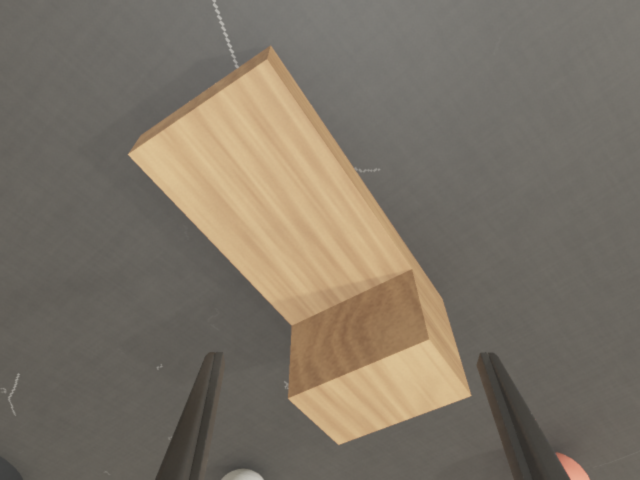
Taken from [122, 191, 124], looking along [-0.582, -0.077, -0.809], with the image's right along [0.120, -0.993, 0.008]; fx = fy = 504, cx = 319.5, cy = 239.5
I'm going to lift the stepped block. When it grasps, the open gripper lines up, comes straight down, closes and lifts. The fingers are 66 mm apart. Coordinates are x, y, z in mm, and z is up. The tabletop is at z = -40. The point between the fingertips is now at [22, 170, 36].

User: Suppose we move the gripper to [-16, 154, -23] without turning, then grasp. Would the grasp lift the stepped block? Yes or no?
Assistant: No

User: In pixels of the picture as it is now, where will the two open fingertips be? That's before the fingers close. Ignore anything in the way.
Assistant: [284, 309] and [448, 309]

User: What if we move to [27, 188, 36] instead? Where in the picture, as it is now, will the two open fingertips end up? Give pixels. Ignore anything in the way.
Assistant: [153, 338] and [415, 339]

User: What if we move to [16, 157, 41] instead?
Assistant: [272, 391] and [524, 391]
